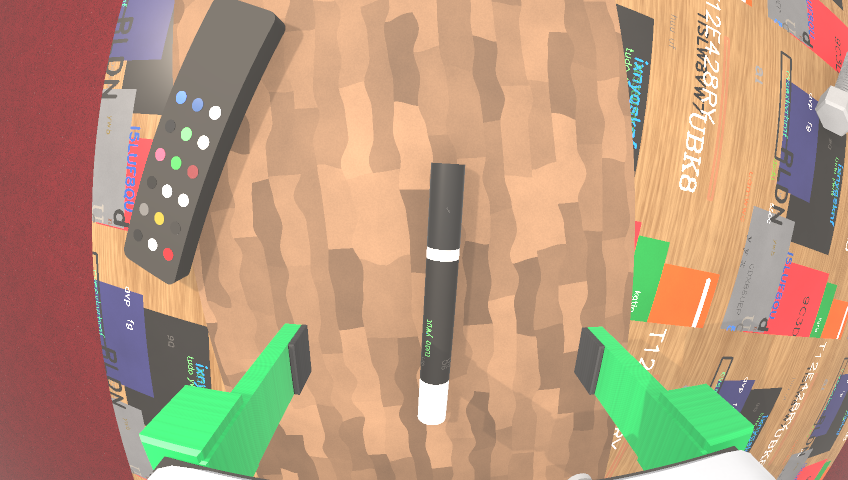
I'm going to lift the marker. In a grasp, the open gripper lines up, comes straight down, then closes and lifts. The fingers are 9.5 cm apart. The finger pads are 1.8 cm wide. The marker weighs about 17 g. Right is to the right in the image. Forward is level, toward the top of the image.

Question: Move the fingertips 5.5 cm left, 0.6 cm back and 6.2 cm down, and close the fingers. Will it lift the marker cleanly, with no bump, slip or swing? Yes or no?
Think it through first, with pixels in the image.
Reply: Open fingertips: [244, 300] and [424, 308]
Their height above the table: 1.2 cm
Way in: a finger hits the marker at [439, 324].
Answer: No
